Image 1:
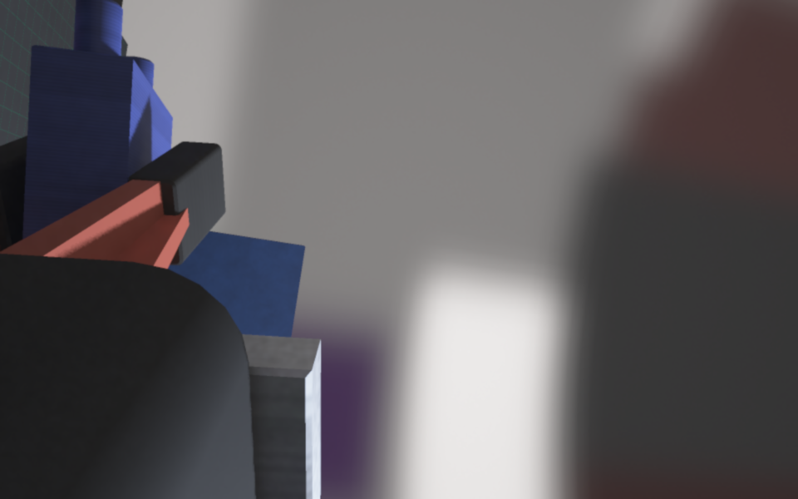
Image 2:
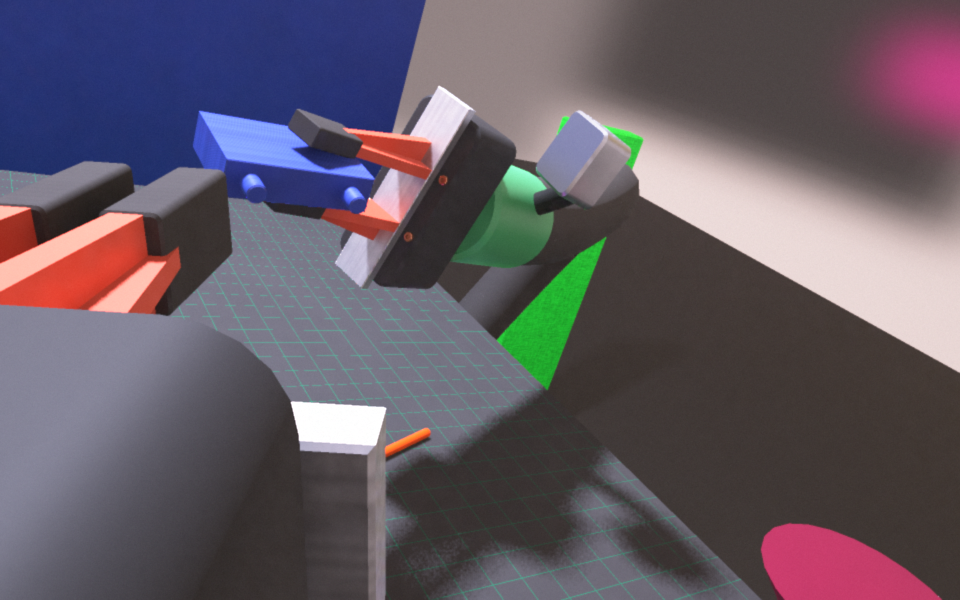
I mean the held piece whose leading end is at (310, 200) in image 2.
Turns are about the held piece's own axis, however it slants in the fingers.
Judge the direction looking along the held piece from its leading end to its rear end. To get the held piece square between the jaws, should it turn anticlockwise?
no
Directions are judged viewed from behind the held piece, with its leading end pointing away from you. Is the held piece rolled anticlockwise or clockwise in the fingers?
clockwise
